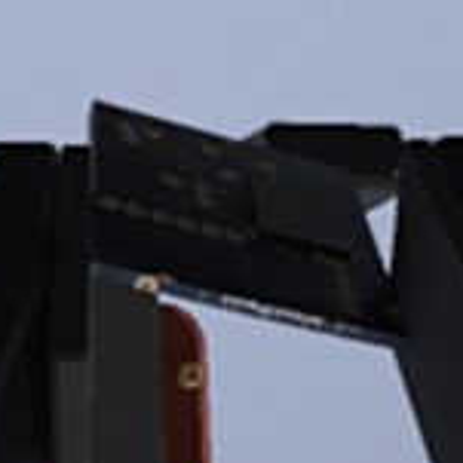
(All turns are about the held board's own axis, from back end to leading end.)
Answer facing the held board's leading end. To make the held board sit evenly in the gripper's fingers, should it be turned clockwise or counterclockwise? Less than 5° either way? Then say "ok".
clockwise
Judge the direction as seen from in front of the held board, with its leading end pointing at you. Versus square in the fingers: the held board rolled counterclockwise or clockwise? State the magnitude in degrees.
counterclockwise, 18°
